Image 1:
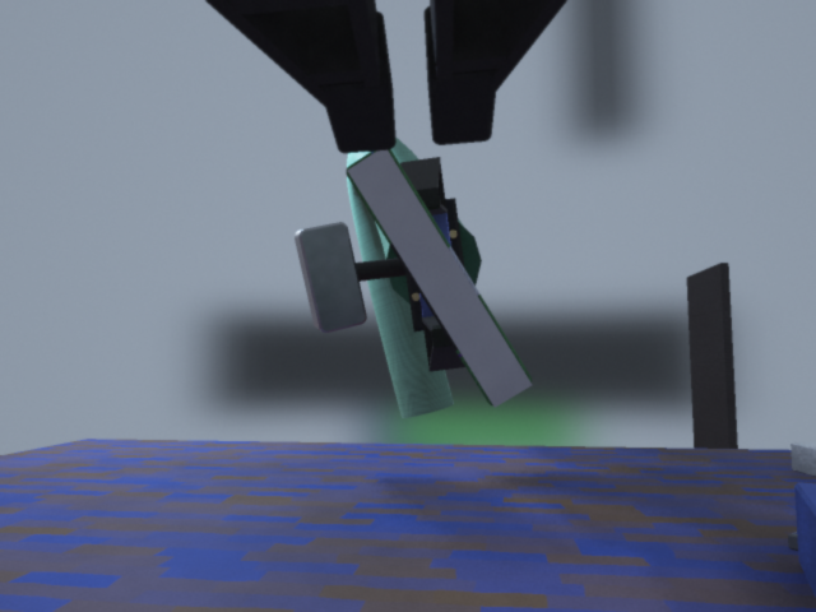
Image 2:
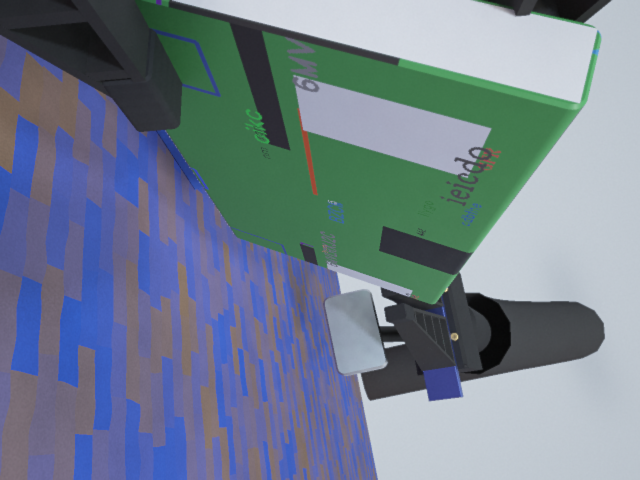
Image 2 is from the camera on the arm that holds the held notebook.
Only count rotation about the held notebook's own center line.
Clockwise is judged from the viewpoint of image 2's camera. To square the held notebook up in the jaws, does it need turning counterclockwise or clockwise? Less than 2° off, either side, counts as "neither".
counterclockwise
